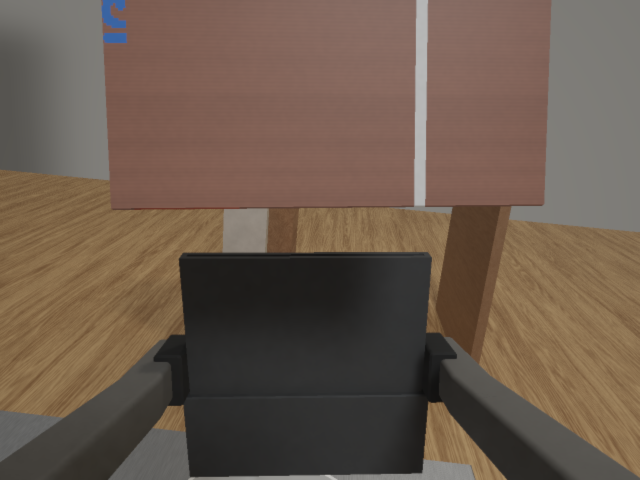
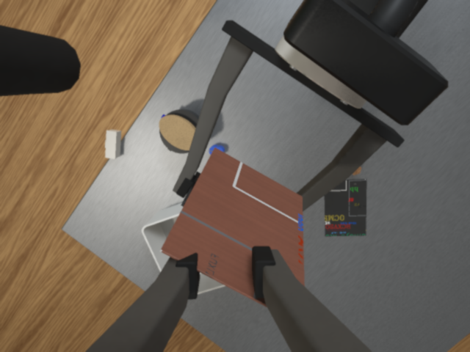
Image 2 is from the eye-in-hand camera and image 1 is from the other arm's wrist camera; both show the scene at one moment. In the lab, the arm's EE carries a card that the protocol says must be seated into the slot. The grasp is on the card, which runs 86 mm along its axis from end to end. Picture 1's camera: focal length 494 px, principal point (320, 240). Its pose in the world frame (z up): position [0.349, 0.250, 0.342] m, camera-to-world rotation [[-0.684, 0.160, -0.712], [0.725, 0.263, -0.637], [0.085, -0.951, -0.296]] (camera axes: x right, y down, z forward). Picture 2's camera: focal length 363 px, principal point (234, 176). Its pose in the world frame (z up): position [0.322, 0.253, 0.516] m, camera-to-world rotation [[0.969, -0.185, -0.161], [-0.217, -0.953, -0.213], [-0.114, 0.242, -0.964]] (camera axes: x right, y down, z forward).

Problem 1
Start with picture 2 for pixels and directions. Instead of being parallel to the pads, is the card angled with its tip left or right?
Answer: Right
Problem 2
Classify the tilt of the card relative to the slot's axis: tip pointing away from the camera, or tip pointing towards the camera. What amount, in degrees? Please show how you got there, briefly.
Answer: If it were straight, the card would be seen about 16° from end-on
It's seen about 27° from end-on
Its back end leans 27 - 16 = 11° away from the camera, so its tip points towards the camera
So: Towards, 11 degrees
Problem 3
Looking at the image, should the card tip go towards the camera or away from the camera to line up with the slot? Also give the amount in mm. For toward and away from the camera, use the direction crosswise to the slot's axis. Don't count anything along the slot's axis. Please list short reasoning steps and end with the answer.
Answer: Picture 2: tip at (258, 172), slot at (221, 226)
Picture 1: tip at (334, 207), slot at (306, 255)
Let g be the gap along the axis, d the offset away from picture 2's camera, and s the offset to the right in picture 2
s ≈ 18.2 mm
In picture 2 it looks -31.4 mm out along the axis: 0.42 g + 0.9 d - 0.09 s = -31.4
In picture 1 it looks 5.9 mm out along the axis: 0.94 g + 0.29 d - 0.15 s = 5.9
Solving: g = 22.6 mm, d = -43.6 mm
So: Away, 43.6 mm
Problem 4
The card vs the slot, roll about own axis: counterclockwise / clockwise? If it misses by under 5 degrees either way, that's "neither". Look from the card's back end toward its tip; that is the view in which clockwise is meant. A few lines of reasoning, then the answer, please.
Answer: Across its tip, its midline runs from (216, 149) to (299, 195)
Matched to the slot, that would run from (217, 147) to (298, 197)
So it's rolled about 3° counterclockwise
So: neither
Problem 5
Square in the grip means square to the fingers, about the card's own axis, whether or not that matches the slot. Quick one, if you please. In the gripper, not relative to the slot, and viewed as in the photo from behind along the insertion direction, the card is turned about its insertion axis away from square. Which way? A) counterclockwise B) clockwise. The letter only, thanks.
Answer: B
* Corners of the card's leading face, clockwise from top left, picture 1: (122, 209), (125, 209), (530, 205), (533, 206)
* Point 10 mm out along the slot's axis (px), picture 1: (306, 212)
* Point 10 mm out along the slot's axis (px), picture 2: (220, 233)
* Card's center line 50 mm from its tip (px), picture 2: (247, 226)
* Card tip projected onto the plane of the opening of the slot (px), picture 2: (258, 162)
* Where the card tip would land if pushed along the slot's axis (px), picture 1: (331, 367)
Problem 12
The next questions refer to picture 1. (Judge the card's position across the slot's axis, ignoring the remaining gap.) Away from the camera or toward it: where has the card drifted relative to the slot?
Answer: Toward it
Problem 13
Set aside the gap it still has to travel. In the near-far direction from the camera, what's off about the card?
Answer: It's too near the camera.
